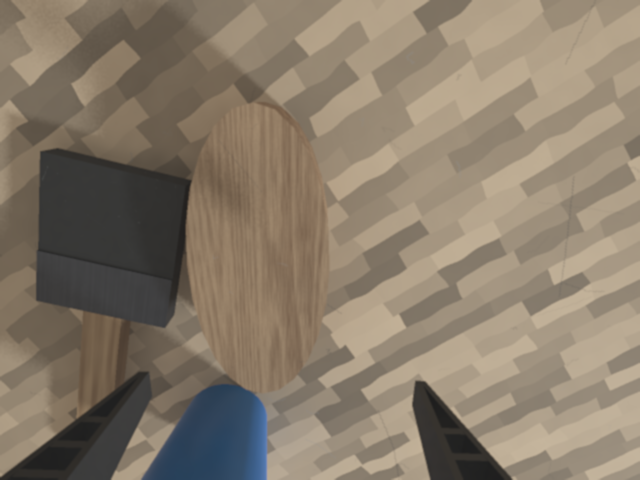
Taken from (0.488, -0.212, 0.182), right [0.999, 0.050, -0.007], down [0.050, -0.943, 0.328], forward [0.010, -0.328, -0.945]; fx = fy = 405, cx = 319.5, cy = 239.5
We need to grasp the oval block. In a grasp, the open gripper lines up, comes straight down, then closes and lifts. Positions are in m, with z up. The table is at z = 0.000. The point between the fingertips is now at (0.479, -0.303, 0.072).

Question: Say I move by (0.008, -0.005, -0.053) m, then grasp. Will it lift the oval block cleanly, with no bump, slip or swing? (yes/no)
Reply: no
